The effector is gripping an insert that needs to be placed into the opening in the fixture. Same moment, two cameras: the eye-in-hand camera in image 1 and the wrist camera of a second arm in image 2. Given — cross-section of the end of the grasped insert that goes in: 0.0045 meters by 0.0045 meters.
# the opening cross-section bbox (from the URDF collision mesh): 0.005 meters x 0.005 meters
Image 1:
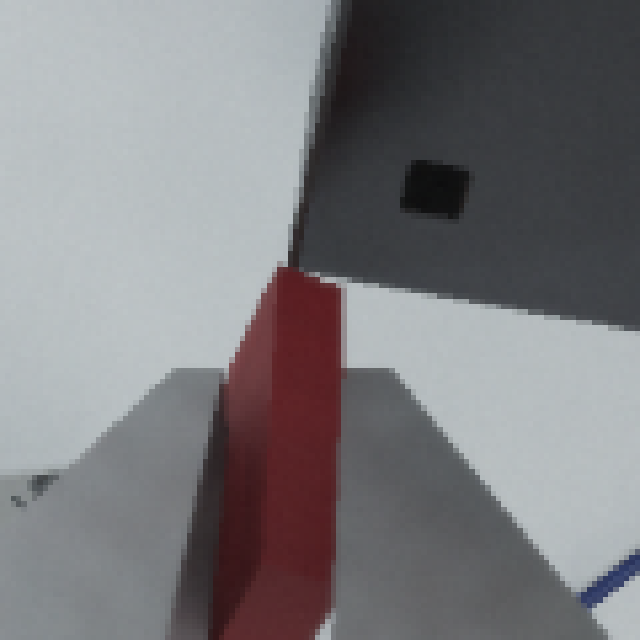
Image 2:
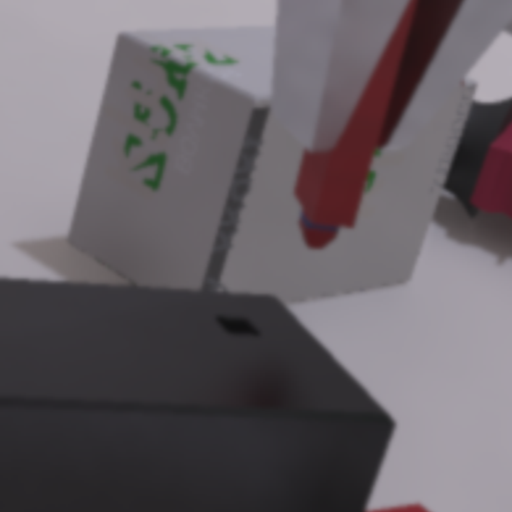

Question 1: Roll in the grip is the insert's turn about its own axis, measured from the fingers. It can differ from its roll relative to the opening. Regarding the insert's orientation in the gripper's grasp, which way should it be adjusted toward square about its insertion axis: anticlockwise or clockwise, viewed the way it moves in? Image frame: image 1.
Anticlockwise

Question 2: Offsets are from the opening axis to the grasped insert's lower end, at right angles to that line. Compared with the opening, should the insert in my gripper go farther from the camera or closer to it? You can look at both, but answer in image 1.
It should go closer to the camera.

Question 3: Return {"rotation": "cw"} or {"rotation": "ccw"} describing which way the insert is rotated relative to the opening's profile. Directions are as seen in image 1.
{"rotation": "cw"}

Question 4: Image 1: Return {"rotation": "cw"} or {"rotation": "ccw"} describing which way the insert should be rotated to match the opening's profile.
{"rotation": "ccw"}

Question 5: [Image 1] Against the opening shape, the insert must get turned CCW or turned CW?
CCW

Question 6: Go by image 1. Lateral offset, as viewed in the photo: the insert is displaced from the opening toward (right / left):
Left

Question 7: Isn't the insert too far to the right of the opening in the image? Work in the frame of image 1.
No

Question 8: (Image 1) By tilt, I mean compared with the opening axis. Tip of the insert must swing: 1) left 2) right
2

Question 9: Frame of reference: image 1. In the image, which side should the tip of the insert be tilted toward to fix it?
Right

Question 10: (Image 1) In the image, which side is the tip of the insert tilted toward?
Left
